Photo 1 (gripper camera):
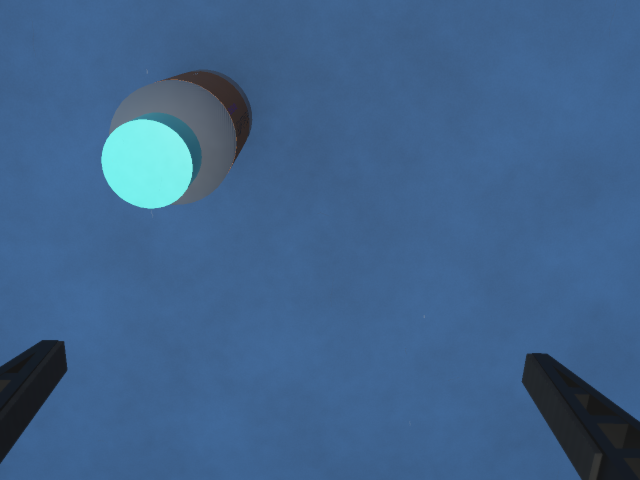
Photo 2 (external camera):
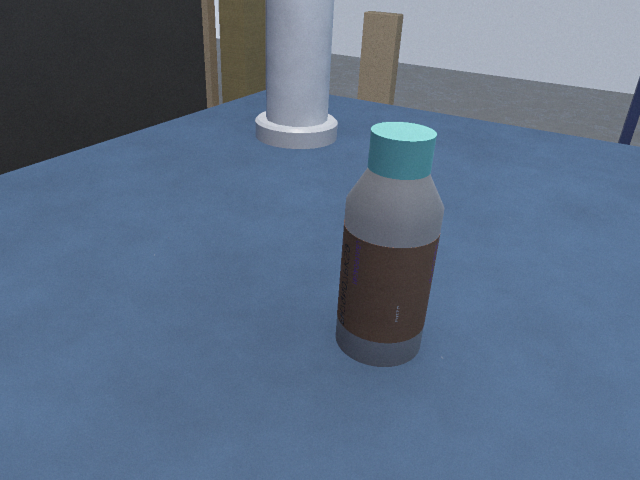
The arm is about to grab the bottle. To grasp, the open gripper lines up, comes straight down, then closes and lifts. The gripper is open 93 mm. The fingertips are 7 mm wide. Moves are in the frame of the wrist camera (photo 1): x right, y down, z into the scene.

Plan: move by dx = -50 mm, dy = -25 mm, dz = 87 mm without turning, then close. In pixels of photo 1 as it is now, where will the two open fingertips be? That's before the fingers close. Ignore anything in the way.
(31, 235) and (297, 243)

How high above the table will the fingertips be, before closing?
97 mm

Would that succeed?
No.
